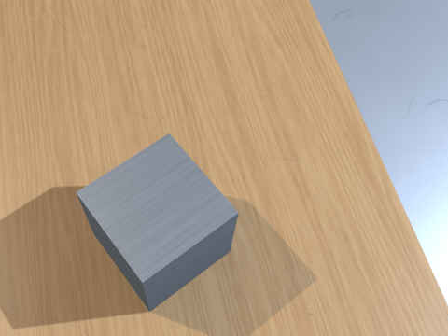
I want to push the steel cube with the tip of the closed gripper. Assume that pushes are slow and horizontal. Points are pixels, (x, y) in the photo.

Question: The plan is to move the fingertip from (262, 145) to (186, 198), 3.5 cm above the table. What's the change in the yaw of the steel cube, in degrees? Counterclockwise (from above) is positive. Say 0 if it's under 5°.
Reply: 0

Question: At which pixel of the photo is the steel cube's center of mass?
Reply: (159, 224)

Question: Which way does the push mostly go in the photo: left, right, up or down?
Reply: left
